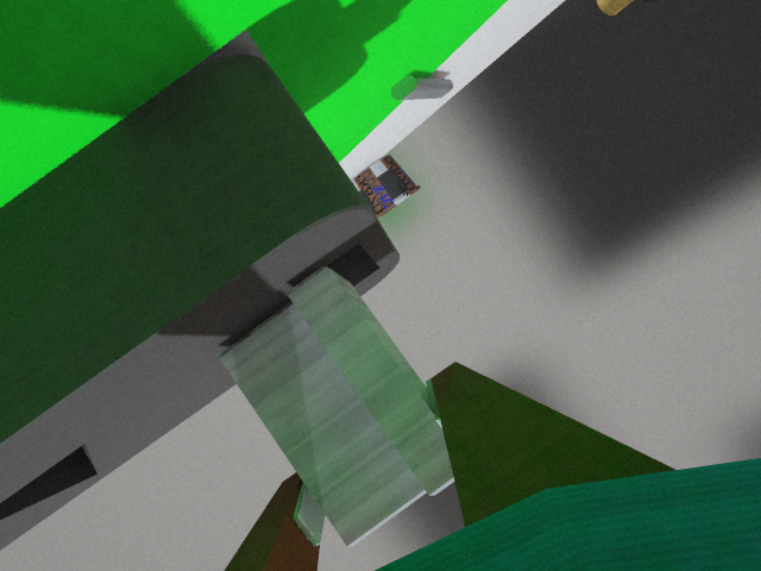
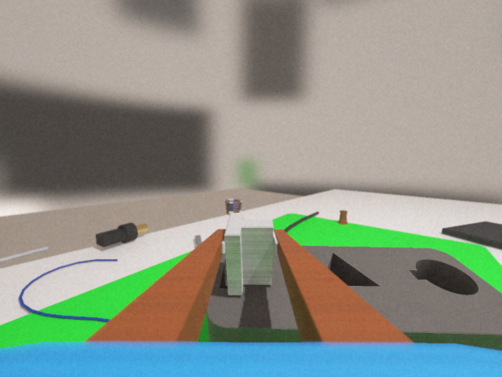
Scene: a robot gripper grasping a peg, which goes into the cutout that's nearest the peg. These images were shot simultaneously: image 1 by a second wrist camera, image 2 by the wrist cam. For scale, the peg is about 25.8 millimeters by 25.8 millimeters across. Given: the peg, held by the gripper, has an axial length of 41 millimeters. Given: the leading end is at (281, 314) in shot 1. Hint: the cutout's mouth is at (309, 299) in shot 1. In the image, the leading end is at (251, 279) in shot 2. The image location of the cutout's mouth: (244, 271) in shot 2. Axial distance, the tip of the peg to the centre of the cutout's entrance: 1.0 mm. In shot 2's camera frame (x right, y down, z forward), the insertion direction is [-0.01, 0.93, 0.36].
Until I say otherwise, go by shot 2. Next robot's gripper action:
Shift the peg 4 mm left and 9 mm away from the camera. Then slide it straight in.

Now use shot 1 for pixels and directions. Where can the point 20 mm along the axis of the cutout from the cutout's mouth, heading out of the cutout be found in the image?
(366, 384)

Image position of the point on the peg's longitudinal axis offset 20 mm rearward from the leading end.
(344, 403)

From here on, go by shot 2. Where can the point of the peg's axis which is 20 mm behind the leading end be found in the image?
(250, 253)

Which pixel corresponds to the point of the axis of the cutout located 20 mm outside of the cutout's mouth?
(244, 246)

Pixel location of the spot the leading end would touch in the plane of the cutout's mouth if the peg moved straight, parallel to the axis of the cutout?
(251, 281)

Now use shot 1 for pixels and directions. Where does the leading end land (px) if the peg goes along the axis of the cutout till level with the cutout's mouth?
(278, 309)
